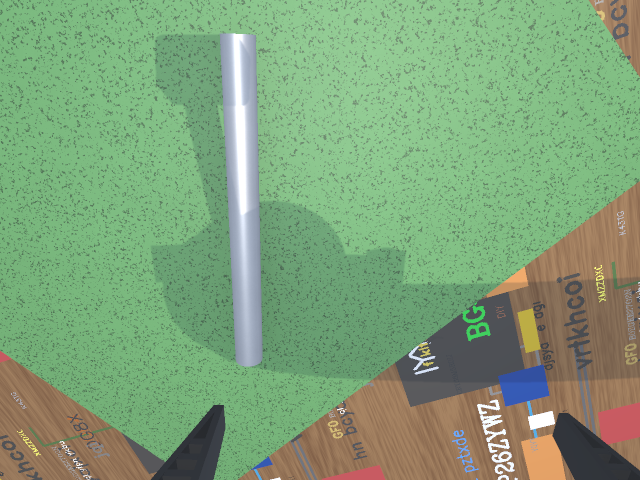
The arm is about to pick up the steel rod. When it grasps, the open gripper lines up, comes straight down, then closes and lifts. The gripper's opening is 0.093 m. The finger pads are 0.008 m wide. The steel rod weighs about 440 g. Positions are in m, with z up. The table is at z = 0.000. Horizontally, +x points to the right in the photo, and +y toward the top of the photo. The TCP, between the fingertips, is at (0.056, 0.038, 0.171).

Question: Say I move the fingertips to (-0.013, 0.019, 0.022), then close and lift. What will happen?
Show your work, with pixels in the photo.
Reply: Open fingertips: (163, 257) and (317, 261)
Their height above the table: 0.022 m
Way in: clear.
Between the pads: nothing. They close 0.003 m short of it.
Answer: The fingers miss it, and close on air.
